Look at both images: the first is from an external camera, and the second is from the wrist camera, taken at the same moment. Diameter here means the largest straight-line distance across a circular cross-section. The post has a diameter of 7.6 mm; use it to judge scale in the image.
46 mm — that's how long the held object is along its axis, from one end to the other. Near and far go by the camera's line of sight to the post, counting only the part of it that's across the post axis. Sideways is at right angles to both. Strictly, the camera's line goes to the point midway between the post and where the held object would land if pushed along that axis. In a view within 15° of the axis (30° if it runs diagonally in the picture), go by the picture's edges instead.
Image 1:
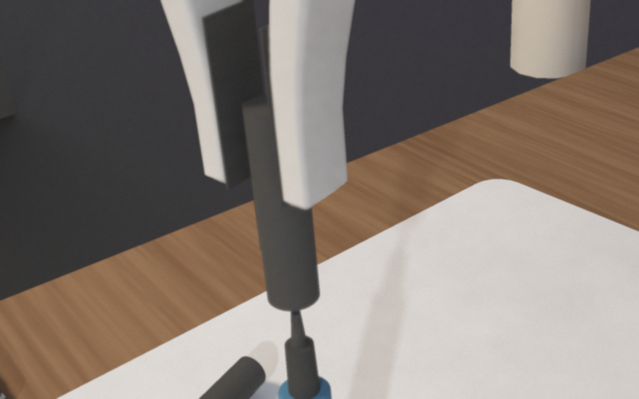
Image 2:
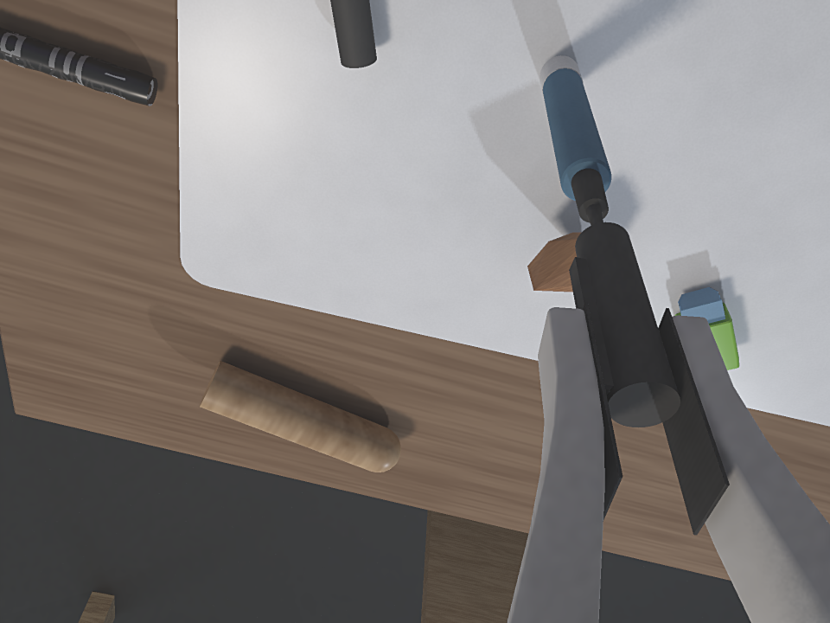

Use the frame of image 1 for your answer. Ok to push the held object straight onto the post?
Yes. It's lined up and straight, so slide it straight on.
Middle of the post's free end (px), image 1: [295, 312]
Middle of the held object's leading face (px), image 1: [293, 296]
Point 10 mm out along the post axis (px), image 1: [291, 275]
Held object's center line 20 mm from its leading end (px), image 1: [285, 219]
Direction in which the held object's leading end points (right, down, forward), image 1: [0.08, 0.87, 0.48]
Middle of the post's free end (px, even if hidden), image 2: [599, 232]
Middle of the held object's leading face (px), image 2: [602, 243]
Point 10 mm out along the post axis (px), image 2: [606, 259]
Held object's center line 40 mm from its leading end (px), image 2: [636, 377]
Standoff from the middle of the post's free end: 4.3 mm
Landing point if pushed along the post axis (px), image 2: [599, 232]
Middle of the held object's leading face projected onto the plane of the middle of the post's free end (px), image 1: [295, 312]
